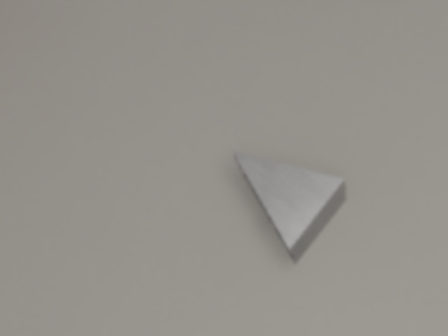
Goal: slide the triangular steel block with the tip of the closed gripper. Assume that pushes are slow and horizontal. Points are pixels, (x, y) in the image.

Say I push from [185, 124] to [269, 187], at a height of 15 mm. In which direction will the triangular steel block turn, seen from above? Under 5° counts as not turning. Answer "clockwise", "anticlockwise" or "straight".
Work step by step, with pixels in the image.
In the image, it goes mostly right.
The center of mass is at [291, 202].
The push's line passes through the center of mass.
Pushing right, through the center of mass, slides it with almost no turn.
Answer: straight
